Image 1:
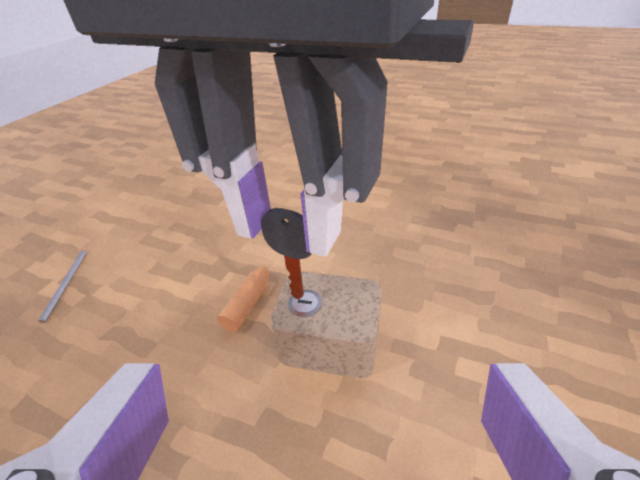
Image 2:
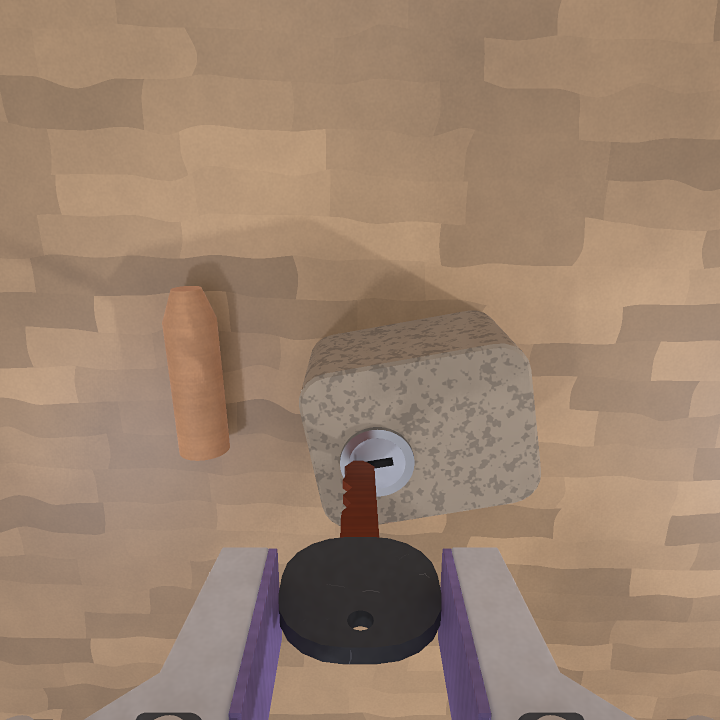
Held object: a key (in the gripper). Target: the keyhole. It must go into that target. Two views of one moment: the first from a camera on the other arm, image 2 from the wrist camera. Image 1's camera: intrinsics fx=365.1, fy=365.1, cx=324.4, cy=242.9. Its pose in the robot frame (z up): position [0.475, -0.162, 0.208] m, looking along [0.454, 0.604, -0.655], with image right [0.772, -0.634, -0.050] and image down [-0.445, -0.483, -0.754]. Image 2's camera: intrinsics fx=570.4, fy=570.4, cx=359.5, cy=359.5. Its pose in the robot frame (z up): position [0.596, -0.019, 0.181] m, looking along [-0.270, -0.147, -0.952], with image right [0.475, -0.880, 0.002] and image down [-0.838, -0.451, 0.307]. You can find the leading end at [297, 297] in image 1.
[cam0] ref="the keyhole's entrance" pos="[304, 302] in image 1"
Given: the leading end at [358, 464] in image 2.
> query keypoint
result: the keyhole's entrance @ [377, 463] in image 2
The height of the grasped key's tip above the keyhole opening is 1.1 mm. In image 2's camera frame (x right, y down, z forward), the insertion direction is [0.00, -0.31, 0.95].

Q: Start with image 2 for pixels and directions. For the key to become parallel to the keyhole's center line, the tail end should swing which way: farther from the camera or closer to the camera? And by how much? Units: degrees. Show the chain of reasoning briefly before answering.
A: If it were straight, the key would be seen about 28° from end-on
It's seen about 28° from end-on
Its tail end leans 28 - 28 = 0°
Answer: 0°

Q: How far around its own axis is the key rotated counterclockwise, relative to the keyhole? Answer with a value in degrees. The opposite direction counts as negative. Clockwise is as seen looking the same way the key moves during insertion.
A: -10

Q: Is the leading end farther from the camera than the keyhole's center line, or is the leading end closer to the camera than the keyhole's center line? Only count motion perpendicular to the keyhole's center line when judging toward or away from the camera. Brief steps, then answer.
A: Image 2: leading end at [358, 464], keyhole at [377, 463]
Image 1: leading end at [297, 297], keyhole at [304, 302]
Let g be the gap along the axis, d the offset away from image 2's camera, and s the offset to the right in image 2
s ≈ -4.5 mm
In image 2 it looks -0.2 mm out along the axis: 0.47 g + 0.88 d + 0.03 s = -0.2
In image 1 it looks 2.8 mm out along the axis: 0.65 g - 0.67 d - 0.37 s = 2.8
Solving: g = 1.1 mm, d = -0.6 mm
Answer: Closer

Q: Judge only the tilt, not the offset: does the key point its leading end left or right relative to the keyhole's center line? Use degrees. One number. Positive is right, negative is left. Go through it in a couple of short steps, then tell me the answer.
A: Leading end at [358, 464]
50 mm back along its center line: [360, 621]
If it were straight, that would be at [357, 621]
The difference has a component of 2.6 px right
At about 6.54 px/mm, that's 2.6 / 6.54 = 0.4 mm
Its tail end leans asin(0.4 / 50) = 0° that way
Answer: 0
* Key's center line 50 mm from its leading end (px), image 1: [286, 223]
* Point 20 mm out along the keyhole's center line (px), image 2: [380, 510]
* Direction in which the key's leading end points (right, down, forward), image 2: [-0.01, -0.31, 0.95]
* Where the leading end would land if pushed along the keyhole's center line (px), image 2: [358, 462]
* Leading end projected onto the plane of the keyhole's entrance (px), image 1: [297, 299]
